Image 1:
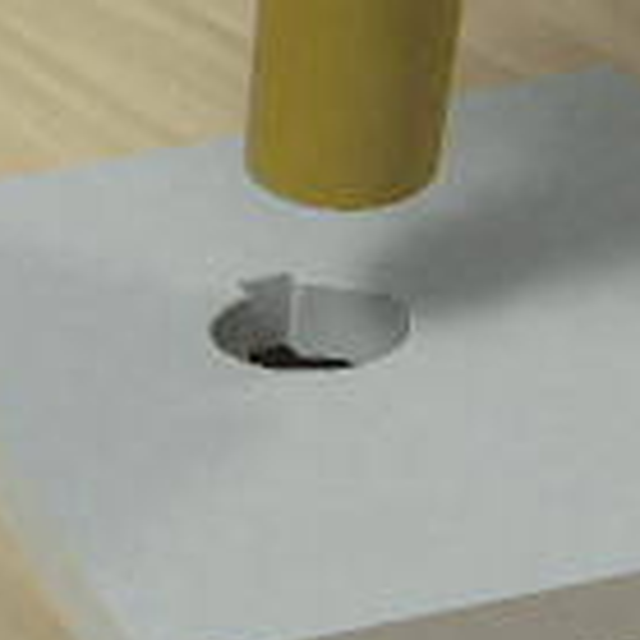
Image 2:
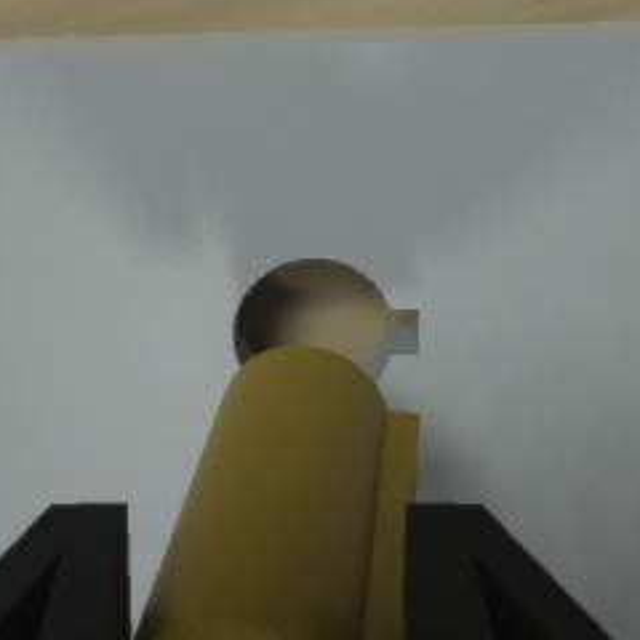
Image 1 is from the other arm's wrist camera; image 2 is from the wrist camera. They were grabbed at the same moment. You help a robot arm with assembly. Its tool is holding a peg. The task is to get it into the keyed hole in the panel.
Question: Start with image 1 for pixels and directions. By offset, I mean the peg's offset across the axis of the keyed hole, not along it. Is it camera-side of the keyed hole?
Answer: Yes.
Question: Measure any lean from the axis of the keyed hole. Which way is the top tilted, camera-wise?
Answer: Toward the camera.
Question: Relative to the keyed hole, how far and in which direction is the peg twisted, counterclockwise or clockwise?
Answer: It's twisted 1.6° clockwise.
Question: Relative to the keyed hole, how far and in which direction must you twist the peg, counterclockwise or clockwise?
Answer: Twist it 1.6° counterclockwise.
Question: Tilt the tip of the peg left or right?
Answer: Right
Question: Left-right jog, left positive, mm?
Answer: 1.6 mm
